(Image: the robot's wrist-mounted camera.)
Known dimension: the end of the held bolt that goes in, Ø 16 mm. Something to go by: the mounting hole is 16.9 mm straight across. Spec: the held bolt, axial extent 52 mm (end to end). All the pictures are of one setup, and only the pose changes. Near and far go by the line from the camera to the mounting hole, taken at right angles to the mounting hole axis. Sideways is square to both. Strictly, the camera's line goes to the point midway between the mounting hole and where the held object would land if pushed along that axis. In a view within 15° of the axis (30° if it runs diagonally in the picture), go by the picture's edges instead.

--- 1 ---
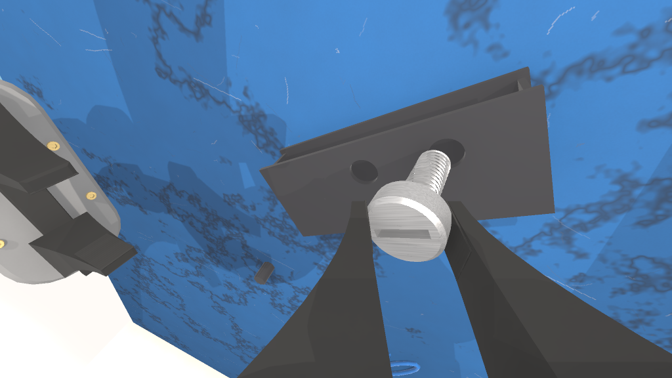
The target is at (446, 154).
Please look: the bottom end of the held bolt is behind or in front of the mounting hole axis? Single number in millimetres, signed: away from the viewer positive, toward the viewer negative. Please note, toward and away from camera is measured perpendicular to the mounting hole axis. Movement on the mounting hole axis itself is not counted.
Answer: 2.8
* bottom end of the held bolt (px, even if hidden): (434, 163)
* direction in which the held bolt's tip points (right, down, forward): [0.49, -0.54, 0.68]

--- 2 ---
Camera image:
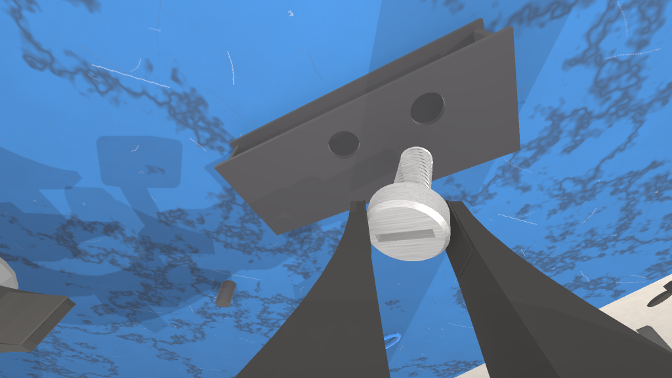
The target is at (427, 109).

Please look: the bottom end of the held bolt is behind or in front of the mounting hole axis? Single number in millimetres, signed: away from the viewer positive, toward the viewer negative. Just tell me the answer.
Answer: 13.8
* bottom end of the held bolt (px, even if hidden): (416, 159)
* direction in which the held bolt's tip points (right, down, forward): [0.31, -0.60, 0.74]

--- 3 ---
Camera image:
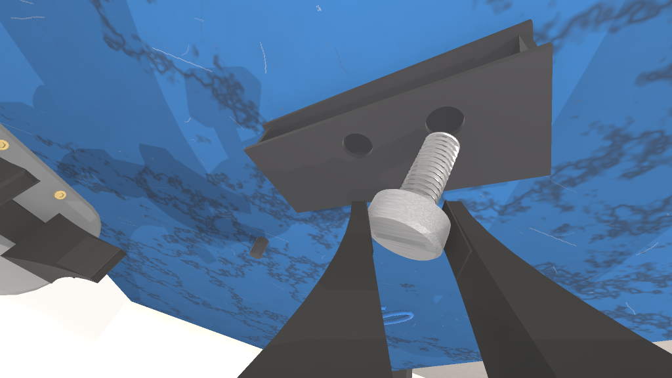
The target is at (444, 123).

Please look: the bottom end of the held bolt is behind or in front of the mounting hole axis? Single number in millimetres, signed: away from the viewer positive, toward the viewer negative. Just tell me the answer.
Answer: 4.8
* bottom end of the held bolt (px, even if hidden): (442, 144)
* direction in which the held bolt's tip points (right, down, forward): [0.49, -0.74, 0.45]

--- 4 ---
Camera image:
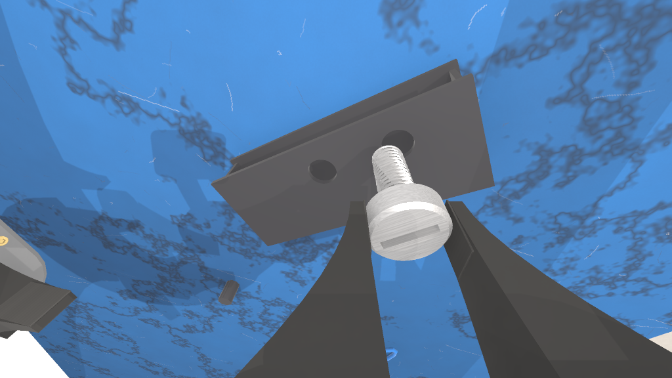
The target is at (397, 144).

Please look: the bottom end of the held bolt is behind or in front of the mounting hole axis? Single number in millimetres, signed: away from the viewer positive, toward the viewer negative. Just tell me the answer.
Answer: 2.2
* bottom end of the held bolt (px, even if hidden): (387, 158)
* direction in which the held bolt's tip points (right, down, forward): [0.00, -0.62, 0.78]

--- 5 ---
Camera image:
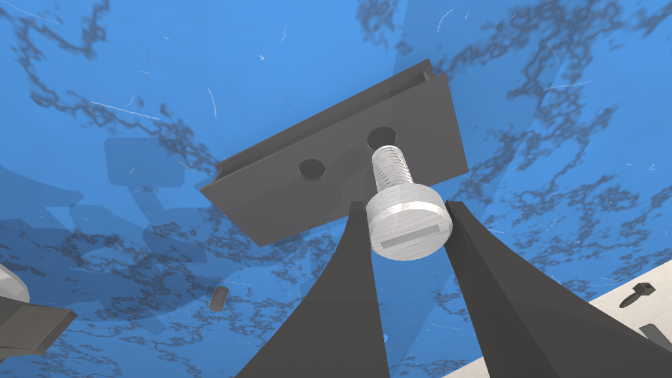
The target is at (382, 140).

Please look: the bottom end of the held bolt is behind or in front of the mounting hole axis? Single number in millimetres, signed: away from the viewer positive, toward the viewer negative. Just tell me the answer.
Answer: 0.0
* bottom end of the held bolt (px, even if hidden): (387, 158)
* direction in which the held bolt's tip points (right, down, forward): [0.00, -0.62, 0.78]

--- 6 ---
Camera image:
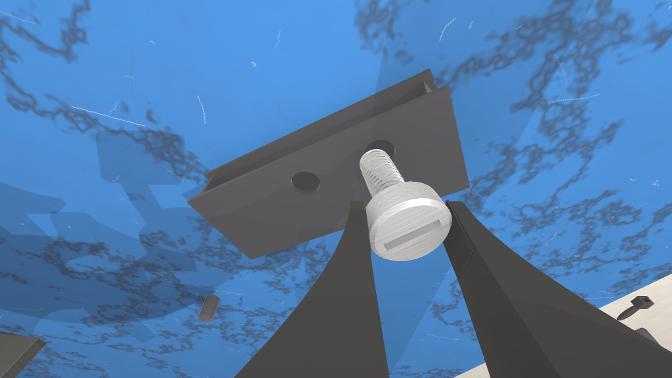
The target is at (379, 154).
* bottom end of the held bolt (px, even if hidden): (374, 162)
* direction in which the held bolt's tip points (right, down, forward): [-0.14, -0.58, 0.81]

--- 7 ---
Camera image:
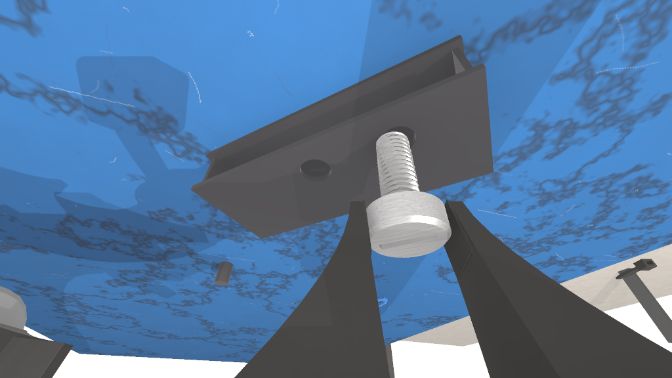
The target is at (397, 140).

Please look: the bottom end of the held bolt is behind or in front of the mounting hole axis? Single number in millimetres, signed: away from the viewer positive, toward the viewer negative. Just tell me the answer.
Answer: 0.3
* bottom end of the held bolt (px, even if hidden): (392, 143)
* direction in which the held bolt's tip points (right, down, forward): [0.02, -0.78, 0.62]

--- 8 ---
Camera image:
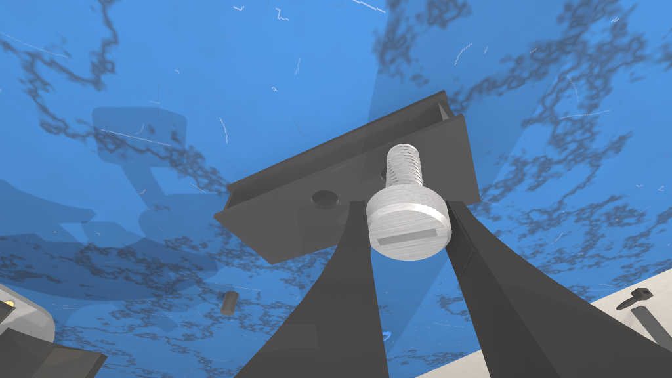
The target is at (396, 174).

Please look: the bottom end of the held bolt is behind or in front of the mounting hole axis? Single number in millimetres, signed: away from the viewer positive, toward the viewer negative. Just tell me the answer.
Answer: -15.8
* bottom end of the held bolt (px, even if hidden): (402, 156)
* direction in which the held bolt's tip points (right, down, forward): [0.17, -0.64, 0.75]
